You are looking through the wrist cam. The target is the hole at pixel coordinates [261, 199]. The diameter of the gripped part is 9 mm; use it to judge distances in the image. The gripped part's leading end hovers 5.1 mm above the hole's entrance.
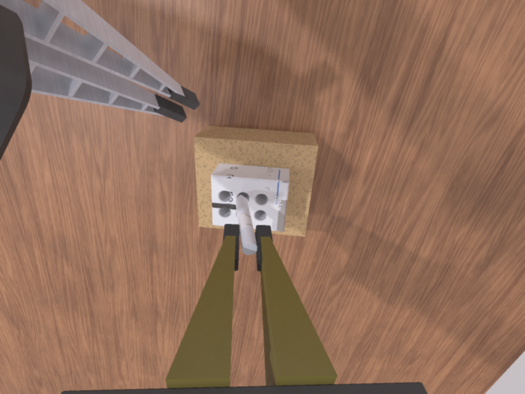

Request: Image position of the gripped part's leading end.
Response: [240, 196]

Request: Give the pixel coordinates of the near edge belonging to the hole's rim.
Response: [263, 194]

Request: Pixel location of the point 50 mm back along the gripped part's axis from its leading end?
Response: [247, 238]

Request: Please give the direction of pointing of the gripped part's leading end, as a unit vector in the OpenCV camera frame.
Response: [-0.15, -0.51, 0.84]

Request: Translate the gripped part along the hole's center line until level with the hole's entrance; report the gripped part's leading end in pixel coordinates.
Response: [241, 193]

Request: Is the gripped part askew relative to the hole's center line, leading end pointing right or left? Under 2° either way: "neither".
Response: left

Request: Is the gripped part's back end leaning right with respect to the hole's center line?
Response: yes
